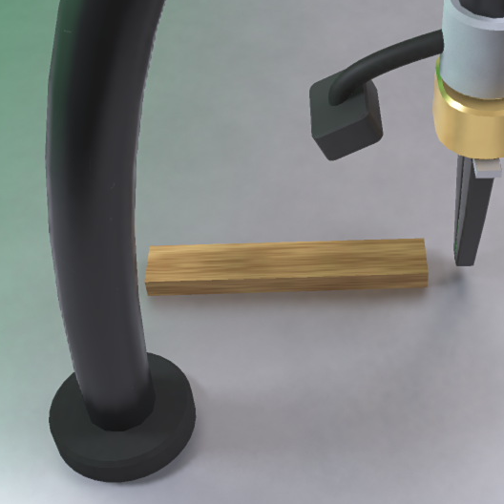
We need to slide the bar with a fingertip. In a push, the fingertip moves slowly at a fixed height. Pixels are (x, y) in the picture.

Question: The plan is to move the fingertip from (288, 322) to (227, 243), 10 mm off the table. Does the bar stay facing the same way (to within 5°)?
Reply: No.
